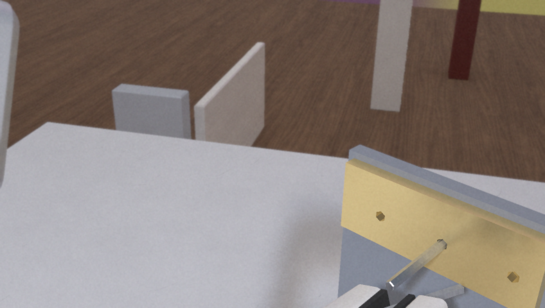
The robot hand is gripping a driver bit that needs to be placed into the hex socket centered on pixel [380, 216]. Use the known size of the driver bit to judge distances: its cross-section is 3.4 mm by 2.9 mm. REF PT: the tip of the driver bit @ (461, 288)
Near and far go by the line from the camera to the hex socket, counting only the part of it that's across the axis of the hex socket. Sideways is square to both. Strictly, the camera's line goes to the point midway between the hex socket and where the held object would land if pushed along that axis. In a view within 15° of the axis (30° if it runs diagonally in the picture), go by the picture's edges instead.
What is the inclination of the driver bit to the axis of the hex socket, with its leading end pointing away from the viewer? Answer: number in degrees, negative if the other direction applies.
-13
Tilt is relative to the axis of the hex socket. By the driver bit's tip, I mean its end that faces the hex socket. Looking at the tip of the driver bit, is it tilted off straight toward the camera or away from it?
Toward
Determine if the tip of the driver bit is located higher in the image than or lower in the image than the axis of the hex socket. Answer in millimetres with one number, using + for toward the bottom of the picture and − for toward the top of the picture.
34
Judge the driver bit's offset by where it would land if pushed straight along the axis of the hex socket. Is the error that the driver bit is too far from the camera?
No
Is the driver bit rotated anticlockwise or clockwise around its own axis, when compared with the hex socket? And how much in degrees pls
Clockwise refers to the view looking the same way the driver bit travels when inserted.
Hard to tell from this view: probably between 9° anticlockwise and 44° anticlockwise. I'd look again from closer, or from another side.
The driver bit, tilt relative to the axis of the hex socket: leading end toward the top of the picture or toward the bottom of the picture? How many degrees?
down, 18°
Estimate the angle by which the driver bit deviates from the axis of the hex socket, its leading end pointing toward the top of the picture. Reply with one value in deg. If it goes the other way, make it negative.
-18
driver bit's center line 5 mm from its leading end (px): (447, 293)
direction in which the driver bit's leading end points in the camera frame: [0.91, -0.18, 0.37]
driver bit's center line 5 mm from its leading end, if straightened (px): (453, 296)
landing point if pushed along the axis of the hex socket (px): (484, 267)
